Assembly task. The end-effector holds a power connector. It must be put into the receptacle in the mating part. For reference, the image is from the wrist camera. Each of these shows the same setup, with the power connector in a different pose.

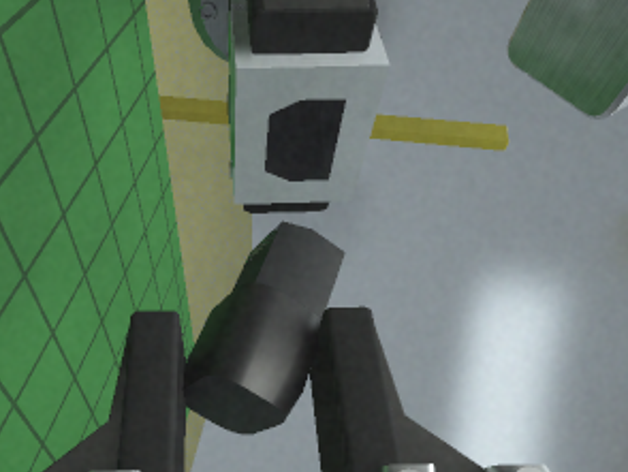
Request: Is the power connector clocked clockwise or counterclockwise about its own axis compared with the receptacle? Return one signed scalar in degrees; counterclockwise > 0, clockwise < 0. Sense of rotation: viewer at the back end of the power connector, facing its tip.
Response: -28
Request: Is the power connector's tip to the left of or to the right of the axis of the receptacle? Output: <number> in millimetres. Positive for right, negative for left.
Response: -5
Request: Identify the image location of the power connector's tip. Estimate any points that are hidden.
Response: [292, 254]
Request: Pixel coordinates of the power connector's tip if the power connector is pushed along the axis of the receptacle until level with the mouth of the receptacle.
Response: [285, 201]
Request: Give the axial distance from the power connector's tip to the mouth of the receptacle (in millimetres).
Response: 14 mm

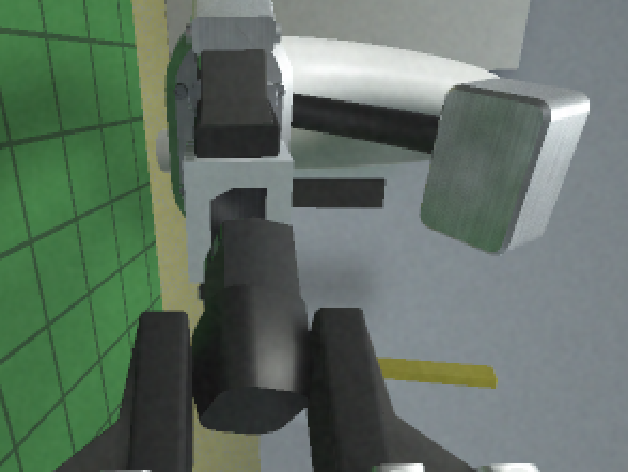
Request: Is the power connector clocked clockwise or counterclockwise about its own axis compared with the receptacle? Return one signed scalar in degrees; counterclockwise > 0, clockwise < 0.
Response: -19
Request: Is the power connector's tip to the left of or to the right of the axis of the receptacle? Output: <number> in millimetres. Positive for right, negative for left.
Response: 1
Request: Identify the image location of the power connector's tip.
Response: [243, 247]
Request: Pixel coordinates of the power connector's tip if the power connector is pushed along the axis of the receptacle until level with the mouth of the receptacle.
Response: [238, 208]
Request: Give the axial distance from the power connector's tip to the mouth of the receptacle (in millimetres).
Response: 24 mm

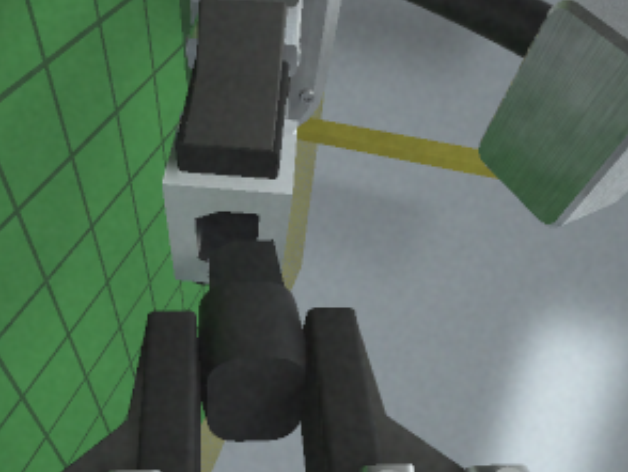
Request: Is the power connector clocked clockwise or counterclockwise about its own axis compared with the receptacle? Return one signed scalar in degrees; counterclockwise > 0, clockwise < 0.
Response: 0
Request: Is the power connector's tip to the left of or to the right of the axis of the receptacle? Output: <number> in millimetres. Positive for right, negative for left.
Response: 4
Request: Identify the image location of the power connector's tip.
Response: [239, 277]
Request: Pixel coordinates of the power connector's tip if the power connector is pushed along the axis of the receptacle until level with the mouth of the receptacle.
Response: [243, 245]
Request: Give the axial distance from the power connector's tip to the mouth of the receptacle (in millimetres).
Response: 9 mm

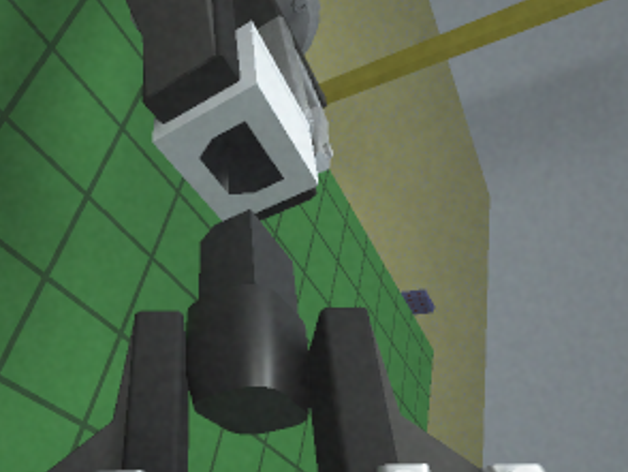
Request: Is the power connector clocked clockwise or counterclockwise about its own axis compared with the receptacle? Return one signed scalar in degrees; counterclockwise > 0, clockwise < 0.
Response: 0
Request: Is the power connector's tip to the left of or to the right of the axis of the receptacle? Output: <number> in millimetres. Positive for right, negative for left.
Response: 0
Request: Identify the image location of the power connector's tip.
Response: [243, 247]
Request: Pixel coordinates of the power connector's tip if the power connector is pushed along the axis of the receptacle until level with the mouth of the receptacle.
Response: [239, 164]
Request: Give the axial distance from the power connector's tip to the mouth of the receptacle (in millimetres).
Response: 24 mm

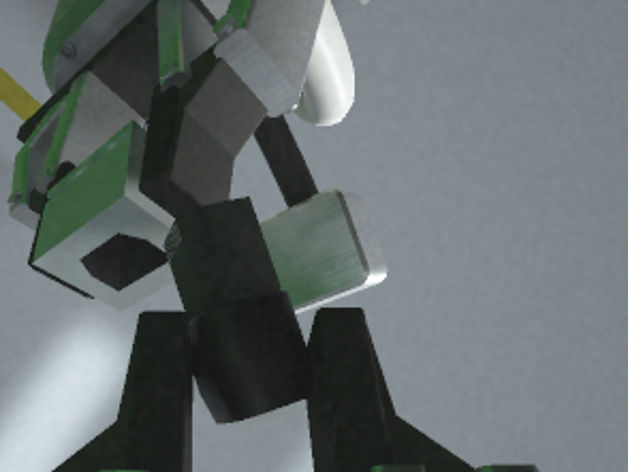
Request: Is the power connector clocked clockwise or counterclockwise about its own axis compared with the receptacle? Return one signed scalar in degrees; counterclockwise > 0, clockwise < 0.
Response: 38
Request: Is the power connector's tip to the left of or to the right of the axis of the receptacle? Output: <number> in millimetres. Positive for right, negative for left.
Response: 15
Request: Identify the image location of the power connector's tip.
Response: [201, 223]
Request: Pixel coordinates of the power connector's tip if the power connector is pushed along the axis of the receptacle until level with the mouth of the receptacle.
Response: [202, 197]
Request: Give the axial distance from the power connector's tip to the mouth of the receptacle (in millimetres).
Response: 7 mm

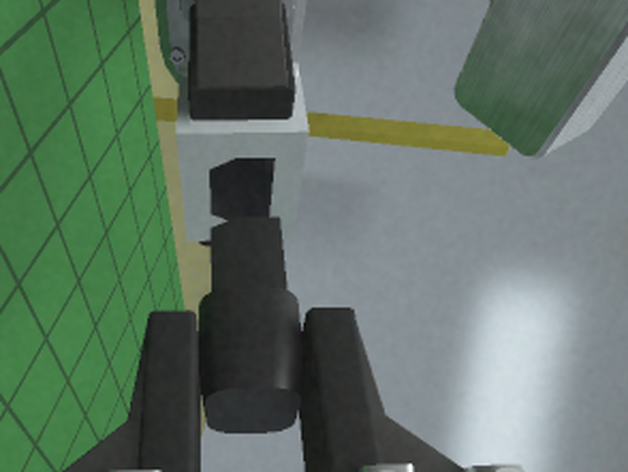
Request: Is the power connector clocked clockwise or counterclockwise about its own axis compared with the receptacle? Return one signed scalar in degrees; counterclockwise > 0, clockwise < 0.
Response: 0
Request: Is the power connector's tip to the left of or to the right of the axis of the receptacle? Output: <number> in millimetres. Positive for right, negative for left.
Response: 0
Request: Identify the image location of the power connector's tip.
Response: [243, 247]
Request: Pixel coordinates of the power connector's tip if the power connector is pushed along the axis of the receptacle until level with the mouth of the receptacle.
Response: [241, 192]
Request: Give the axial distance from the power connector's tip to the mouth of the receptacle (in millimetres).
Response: 15 mm

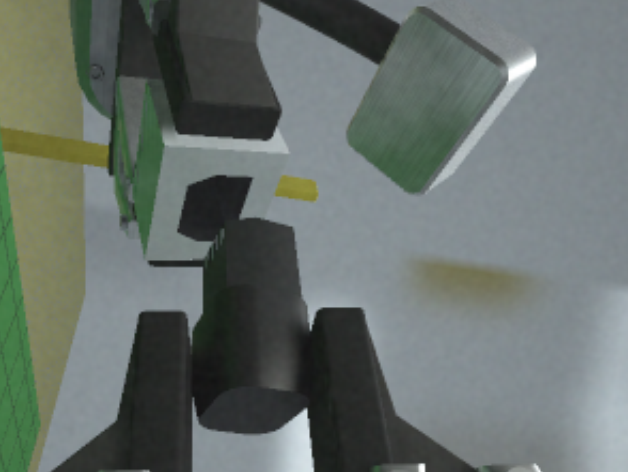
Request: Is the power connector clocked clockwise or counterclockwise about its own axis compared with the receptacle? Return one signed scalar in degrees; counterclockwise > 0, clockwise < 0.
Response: -7
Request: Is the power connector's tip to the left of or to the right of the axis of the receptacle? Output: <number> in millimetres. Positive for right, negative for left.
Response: 4
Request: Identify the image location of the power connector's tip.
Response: [243, 247]
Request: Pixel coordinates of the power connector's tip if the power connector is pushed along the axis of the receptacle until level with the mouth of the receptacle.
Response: [229, 205]
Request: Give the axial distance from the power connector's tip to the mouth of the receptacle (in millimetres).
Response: 12 mm
